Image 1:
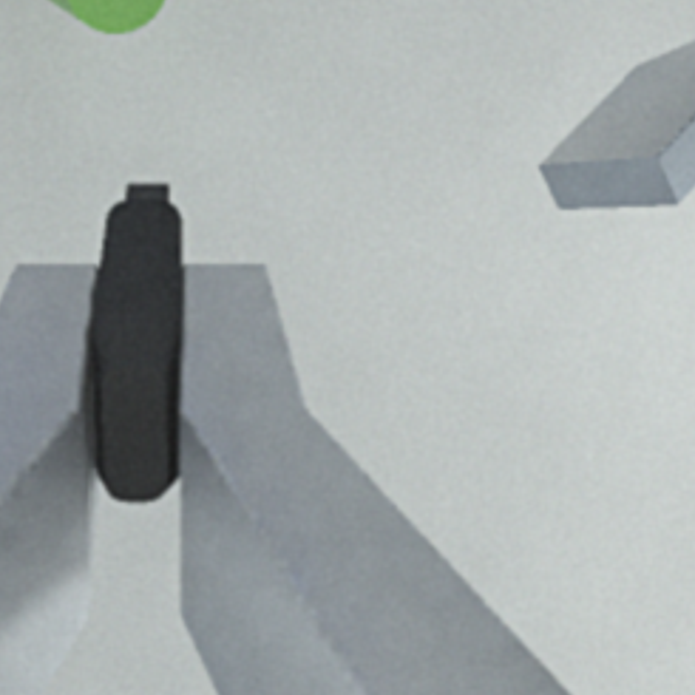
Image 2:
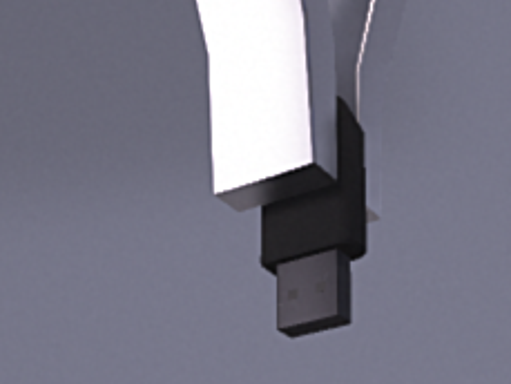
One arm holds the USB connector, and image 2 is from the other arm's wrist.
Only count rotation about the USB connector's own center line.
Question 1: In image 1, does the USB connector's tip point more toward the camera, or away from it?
Away
